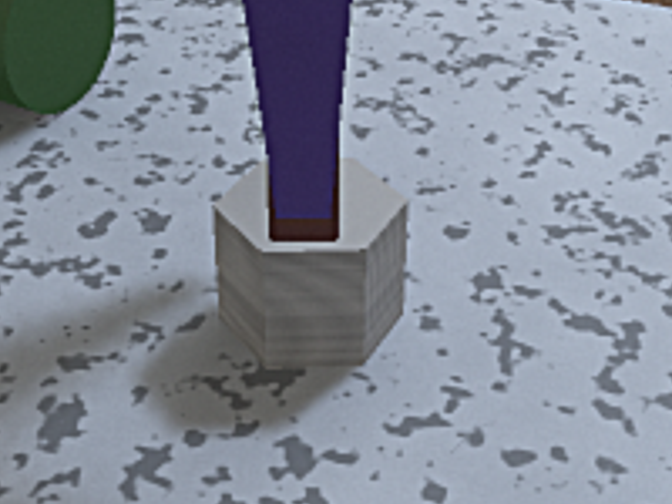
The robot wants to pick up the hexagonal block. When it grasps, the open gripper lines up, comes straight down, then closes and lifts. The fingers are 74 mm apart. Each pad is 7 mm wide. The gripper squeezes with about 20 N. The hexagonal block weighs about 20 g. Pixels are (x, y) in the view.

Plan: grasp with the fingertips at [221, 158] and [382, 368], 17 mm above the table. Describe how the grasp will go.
It's held firmly, and lifts cleanly.
